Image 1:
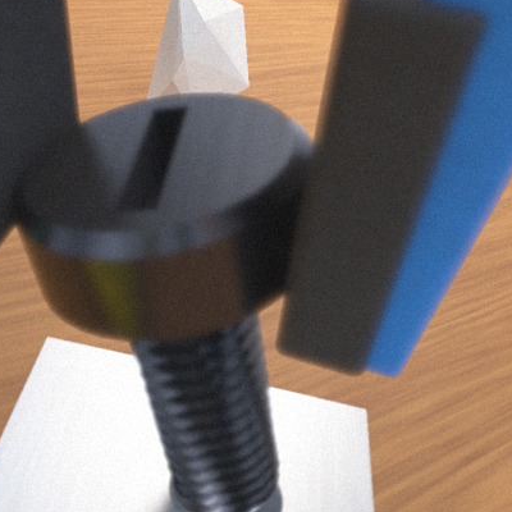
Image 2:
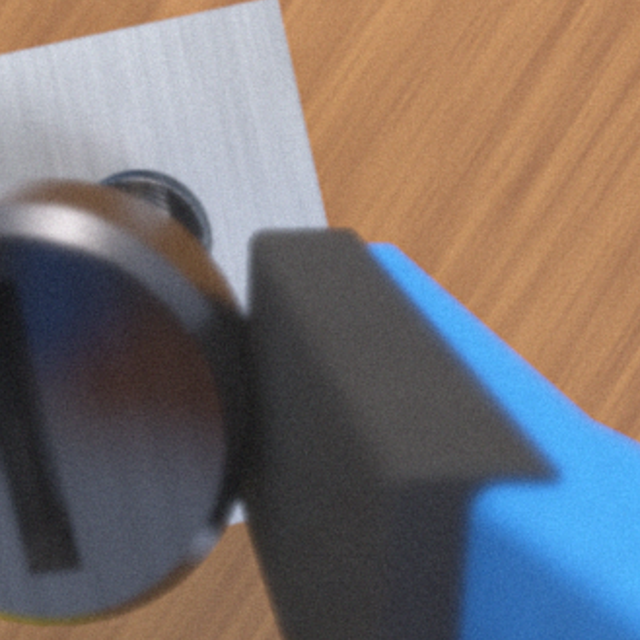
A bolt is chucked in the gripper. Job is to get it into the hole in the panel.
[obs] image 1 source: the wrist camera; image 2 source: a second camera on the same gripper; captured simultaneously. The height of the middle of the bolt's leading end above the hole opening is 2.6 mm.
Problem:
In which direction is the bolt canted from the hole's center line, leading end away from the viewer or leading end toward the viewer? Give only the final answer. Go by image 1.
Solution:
Away
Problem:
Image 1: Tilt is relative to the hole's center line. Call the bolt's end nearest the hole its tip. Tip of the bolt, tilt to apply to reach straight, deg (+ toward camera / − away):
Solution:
8°
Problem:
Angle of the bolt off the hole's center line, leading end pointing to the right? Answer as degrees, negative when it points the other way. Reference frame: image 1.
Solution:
19
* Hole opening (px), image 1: (226, 490)
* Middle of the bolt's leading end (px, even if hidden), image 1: (226, 477)
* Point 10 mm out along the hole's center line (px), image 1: (241, 445)
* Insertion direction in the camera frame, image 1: [-0.16, 0.75, 0.64]
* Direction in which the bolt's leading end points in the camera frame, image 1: [0.19, 0.73, 0.65]
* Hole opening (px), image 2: (139, 243)
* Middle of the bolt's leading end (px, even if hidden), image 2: (138, 244)
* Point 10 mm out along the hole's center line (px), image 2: (154, 252)
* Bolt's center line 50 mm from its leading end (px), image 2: (27, 420)
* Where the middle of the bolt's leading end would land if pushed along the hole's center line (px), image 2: (135, 242)
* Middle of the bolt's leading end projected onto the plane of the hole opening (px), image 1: (223, 488)
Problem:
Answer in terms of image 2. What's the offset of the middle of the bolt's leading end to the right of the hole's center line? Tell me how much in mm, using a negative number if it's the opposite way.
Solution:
-0.5
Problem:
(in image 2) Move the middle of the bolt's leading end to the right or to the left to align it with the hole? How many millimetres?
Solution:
Right, 0.5 mm
